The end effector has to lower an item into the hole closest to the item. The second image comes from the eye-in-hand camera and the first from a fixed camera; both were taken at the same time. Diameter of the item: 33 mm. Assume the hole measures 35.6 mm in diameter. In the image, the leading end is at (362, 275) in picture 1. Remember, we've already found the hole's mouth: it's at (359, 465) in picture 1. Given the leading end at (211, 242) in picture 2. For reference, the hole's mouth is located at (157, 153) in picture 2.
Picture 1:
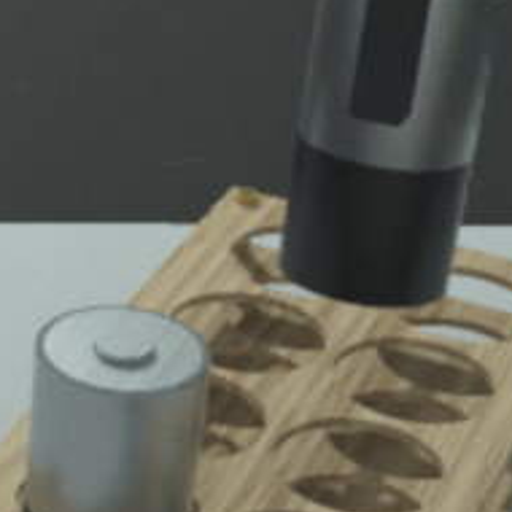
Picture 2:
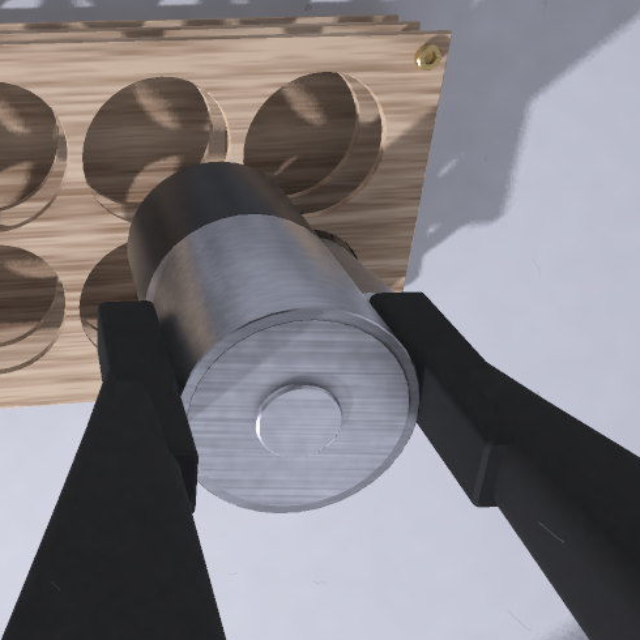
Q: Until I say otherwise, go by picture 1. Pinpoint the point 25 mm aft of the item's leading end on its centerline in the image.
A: (383, 153)
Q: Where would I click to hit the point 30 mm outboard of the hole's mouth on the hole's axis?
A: (380, 337)
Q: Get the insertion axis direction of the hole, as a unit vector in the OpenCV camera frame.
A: [-0.06, 0.86, 0.51]
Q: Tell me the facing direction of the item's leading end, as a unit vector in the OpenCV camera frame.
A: [-0.10, 0.91, 0.41]
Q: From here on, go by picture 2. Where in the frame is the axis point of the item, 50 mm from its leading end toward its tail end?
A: (276, 375)
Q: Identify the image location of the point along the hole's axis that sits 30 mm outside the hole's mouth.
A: (194, 195)
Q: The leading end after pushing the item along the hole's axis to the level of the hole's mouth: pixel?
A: (156, 176)
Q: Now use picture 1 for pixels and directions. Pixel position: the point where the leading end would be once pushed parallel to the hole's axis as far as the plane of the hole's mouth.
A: (333, 458)
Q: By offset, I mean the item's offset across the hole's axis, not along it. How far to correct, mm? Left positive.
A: -5.4 mm
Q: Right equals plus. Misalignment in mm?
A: -5.4 mm
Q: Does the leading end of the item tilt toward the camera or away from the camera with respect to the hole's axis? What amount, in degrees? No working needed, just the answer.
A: toward, 7 degrees
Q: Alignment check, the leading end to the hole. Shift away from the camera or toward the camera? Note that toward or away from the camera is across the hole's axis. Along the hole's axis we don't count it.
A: toward
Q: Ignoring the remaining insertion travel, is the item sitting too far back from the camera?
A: Yes.
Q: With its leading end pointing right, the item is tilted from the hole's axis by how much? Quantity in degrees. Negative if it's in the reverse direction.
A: -1
